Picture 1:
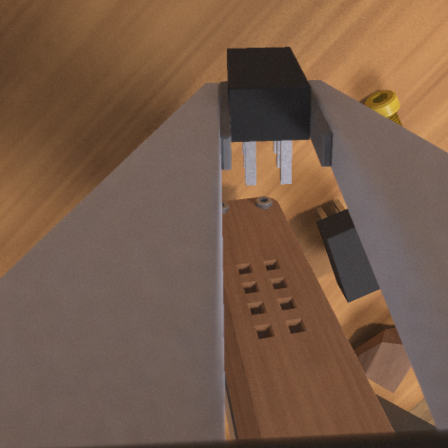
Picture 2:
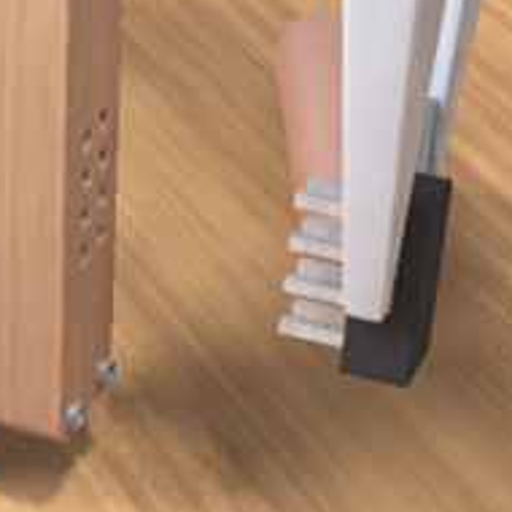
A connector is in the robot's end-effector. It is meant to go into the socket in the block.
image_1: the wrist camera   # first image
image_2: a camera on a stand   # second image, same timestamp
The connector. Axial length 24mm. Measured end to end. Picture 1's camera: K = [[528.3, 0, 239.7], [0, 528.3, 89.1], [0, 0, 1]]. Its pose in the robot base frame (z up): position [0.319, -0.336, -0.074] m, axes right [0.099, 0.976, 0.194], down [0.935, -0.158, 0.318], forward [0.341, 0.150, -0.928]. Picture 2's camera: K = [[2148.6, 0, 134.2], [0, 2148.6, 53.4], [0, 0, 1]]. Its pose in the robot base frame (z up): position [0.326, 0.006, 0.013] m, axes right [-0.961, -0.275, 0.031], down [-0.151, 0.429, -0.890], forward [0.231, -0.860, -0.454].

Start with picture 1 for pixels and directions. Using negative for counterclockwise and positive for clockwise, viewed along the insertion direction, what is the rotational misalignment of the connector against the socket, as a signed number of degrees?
+9°

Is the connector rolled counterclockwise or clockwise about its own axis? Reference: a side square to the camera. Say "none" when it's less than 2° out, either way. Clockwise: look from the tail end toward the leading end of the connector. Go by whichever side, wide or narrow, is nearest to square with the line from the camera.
Counterclockwise

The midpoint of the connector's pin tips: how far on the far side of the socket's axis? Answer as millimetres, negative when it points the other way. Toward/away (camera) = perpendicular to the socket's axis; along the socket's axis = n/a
4.5

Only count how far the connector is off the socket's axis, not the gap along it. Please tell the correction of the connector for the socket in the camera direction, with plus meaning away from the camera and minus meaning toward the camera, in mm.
-4.5 mm

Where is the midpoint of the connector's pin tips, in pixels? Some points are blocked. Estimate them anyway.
(263, 158)

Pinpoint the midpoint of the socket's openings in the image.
(268, 295)

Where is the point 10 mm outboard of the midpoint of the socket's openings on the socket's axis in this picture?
(268, 263)

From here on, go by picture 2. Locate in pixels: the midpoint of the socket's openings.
(95, 186)

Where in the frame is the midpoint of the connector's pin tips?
(295, 253)

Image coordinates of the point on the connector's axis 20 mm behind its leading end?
(405, 278)

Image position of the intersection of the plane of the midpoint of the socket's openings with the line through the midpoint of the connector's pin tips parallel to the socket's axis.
(95, 208)

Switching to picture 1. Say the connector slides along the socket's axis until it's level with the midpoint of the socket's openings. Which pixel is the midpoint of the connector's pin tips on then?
(263, 283)

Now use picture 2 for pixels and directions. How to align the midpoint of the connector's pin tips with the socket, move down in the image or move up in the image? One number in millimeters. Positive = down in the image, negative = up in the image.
-3.9
